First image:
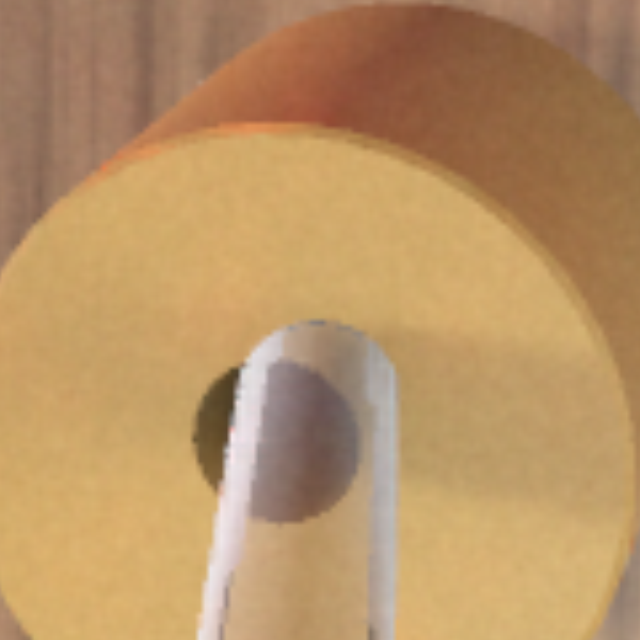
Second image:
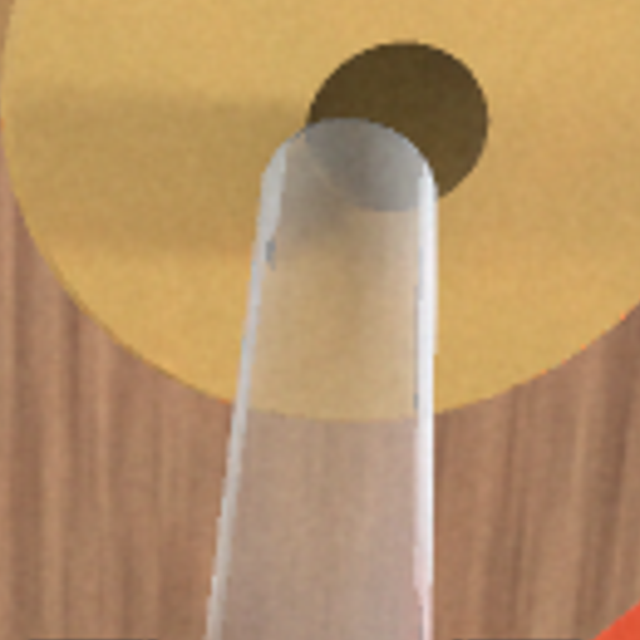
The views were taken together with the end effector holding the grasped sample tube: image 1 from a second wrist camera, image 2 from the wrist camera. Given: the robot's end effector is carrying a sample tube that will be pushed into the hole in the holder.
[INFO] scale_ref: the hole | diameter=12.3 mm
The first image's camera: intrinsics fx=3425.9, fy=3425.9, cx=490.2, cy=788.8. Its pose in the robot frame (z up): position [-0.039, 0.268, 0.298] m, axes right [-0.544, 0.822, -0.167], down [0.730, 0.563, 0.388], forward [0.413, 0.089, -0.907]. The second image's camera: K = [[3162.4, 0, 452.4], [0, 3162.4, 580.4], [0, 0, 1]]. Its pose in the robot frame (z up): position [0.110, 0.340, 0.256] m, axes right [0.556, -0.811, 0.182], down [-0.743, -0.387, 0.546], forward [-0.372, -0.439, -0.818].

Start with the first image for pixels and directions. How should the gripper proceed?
Swing the sample tube's back end 11 degrees to the left, pivoting on its leading end. Move the sample tube 3 mm to the left and 4 mm toward the bottom of the picture. Then push it straight in.
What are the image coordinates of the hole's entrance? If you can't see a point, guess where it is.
(276, 442)
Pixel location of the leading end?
(319, 395)
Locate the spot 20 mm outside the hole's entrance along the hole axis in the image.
(209, 531)
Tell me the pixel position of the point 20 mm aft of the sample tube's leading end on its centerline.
(310, 493)
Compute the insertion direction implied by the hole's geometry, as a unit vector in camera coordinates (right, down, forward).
[0.17, -0.39, 0.91]
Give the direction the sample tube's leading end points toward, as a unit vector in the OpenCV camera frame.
[-0.02, -0.42, 0.91]
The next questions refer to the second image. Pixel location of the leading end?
(348, 193)
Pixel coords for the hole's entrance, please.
(397, 128)
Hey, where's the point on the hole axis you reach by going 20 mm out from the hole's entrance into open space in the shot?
(452, 269)
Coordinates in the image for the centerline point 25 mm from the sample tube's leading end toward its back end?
(336, 370)
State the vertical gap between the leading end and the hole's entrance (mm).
1 mm
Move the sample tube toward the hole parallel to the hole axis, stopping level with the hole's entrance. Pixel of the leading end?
(346, 186)
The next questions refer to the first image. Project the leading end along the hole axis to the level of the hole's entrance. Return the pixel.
(322, 391)
